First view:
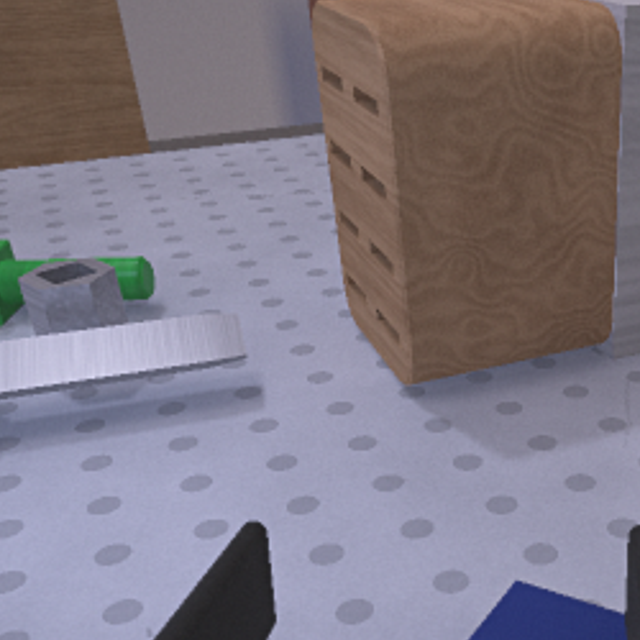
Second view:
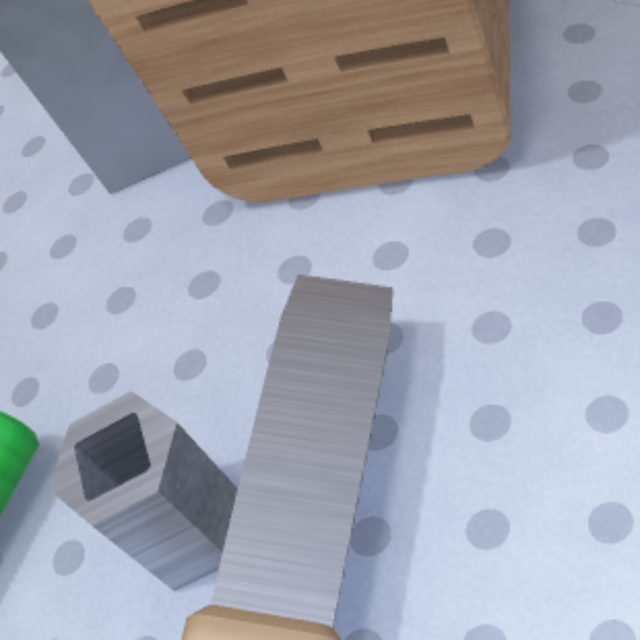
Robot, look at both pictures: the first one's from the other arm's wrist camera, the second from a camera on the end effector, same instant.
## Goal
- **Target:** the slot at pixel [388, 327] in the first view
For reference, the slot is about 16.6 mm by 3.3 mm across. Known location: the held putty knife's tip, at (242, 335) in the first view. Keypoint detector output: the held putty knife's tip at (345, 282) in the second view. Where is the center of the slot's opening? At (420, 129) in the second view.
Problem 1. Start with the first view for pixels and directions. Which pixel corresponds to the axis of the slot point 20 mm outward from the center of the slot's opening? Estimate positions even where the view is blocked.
(298, 344)

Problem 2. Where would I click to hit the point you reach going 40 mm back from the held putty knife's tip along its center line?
(42, 363)

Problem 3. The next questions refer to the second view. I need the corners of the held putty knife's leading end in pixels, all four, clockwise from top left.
(298, 274), (393, 287), (393, 291), (298, 278)

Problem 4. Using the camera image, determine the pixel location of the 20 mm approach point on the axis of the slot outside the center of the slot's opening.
(414, 222)

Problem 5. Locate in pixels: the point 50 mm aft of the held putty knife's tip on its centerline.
(272, 612)

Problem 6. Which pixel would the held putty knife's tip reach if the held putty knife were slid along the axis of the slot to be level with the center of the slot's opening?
(361, 136)

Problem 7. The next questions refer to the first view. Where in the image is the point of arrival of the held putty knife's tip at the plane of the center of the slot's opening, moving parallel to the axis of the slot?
(375, 310)

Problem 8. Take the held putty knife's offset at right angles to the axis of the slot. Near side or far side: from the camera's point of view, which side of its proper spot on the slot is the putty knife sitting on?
Far side

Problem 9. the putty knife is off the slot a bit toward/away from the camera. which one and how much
away, 8.6 mm

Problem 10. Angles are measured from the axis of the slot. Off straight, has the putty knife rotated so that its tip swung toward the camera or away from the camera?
Toward the camera

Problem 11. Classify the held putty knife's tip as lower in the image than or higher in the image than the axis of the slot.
higher

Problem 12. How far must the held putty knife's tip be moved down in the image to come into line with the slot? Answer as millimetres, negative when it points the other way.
4.2

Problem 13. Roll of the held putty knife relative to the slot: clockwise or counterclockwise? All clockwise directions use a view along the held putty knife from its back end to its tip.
clockwise

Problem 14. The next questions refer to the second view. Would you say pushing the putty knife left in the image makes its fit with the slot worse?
Yes
